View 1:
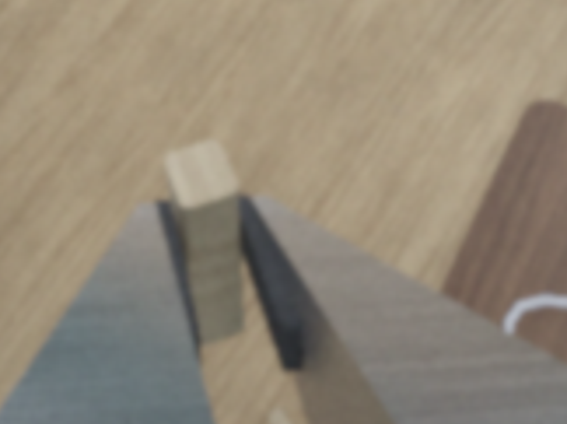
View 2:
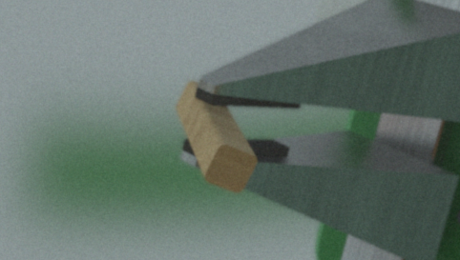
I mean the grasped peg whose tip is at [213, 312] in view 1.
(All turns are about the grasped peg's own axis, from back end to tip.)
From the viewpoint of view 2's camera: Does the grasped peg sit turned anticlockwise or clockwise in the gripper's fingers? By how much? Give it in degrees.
11.1° clockwise
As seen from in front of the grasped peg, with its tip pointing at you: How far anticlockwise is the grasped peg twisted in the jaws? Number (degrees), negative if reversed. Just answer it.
-11.1
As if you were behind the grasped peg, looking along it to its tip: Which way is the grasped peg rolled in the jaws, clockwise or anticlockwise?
Anticlockwise
